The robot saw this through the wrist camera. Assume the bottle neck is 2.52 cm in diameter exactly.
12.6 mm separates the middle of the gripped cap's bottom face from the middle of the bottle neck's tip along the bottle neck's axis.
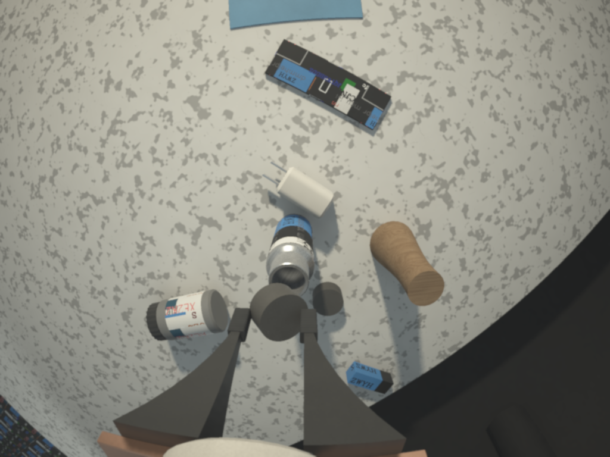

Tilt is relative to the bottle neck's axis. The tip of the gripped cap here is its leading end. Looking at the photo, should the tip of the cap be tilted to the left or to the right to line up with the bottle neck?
To the right.

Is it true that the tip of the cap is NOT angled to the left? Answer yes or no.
no

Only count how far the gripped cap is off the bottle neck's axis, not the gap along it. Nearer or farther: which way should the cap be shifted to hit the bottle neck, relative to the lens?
Nearer

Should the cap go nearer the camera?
Yes

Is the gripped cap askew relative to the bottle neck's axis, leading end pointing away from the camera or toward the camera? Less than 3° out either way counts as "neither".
away

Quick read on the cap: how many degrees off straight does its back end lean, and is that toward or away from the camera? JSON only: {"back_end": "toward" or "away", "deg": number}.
{"back_end": "toward", "deg": 6}
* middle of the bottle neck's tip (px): x=288, y=282
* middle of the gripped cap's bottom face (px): x=272, y=305
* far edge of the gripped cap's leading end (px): x=270, y=327
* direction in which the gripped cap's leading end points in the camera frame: [-0.49, -0.24, 0.84]
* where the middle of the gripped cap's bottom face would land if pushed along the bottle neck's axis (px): x=274, y=295
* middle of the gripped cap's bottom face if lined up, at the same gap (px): x=287, y=291
